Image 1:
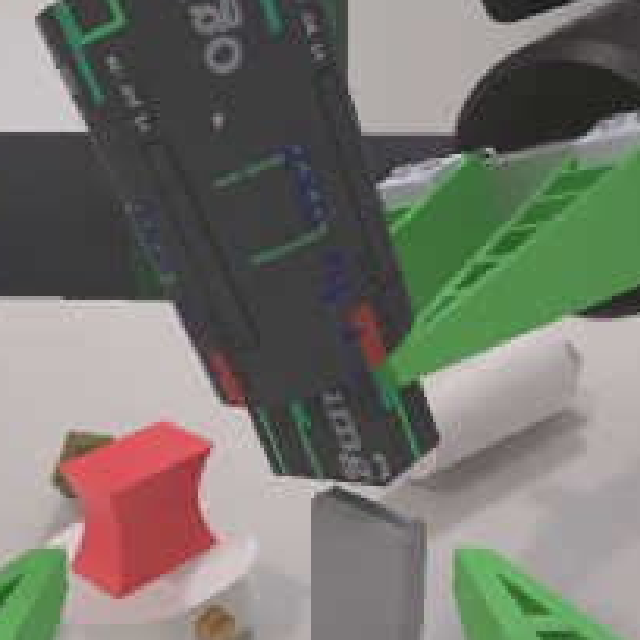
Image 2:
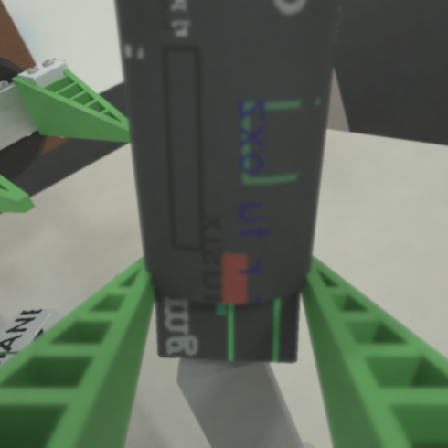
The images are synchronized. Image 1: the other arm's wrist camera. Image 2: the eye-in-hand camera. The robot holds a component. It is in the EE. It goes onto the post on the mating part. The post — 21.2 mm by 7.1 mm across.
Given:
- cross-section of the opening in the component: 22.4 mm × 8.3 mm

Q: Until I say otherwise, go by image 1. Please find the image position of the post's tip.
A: [367, 505]

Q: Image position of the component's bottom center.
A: [354, 458]

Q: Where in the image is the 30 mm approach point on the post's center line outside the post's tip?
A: [370, 347]

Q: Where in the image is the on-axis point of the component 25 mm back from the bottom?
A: [305, 332]

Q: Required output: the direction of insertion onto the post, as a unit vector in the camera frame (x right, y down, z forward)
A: [0.02, 0.92, 0.40]

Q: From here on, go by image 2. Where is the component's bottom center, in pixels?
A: [228, 339]

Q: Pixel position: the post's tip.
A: [216, 355]

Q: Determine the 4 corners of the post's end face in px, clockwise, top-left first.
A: [178, 357], [255, 336], [257, 354], [176, 375]

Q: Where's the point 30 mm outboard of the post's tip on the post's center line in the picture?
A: [170, 256]

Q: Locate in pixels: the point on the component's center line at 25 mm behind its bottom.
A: [229, 237]

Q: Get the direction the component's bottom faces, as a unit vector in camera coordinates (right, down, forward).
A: [0.00, 0.96, 0.28]

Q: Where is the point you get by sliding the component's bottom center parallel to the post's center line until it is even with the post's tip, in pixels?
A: [237, 358]

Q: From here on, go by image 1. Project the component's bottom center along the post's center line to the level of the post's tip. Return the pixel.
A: [354, 490]

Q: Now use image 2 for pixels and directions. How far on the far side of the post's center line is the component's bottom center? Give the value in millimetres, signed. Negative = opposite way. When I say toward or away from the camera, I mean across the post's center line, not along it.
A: -4.0

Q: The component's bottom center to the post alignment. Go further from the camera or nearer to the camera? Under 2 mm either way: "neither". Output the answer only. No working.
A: further

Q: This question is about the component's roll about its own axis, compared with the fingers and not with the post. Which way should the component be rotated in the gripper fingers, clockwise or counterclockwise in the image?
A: Counterclockwise

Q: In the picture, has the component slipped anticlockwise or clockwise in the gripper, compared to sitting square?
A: clockwise

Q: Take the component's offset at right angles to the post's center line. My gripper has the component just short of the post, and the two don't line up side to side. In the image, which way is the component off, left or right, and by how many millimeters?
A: Right, 4.2 mm

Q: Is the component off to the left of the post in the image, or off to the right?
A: It's off to the right.

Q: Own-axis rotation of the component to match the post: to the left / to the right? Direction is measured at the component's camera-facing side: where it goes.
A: right

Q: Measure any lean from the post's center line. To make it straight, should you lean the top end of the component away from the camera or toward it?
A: toward

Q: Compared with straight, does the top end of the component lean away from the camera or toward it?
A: away

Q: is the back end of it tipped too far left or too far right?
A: right

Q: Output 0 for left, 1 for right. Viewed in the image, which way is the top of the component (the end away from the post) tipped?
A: 1

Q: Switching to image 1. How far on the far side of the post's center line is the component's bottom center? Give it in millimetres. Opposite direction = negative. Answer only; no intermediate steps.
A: 5.3

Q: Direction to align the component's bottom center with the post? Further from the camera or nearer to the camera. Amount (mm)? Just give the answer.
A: 5.3 mm nearer

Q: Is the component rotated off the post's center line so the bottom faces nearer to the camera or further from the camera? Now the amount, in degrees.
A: 5 deg nearer

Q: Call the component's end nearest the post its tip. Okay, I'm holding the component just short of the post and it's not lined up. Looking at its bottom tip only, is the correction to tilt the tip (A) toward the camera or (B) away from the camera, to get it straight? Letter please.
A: B
